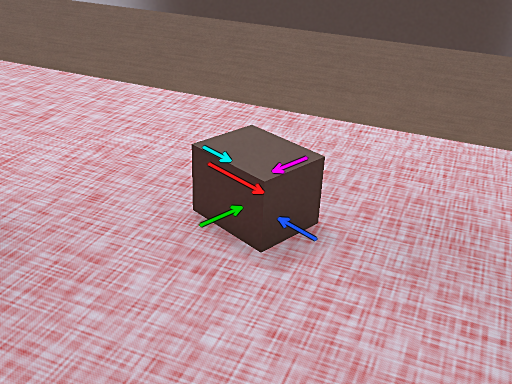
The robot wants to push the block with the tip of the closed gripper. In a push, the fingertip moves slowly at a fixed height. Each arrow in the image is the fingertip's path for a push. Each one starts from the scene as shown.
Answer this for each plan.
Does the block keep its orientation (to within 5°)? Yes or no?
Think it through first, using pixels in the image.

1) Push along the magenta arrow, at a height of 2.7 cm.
Center of mass: (256, 184)
Path: (306, 158) to (273, 171)
The line of the push goes through the center of mass.
That leaves almost no lever to turn it.
Answer: Yes

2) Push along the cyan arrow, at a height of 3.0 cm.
Center of mass: (256, 184)
Path: (204, 147) to (229, 160)
Looking along the push, its line passes 0.1 cm right of the center of mass.
That leaves almost no lever to turn it.
Answer: Yes

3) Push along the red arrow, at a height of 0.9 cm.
Center of mass: (256, 184)
Path: (209, 164) to (262, 192)
Looking along the push, its line passes 1.4 cm left of the center of mass.
Pushing on the left turns it clockwise.
Answer: No
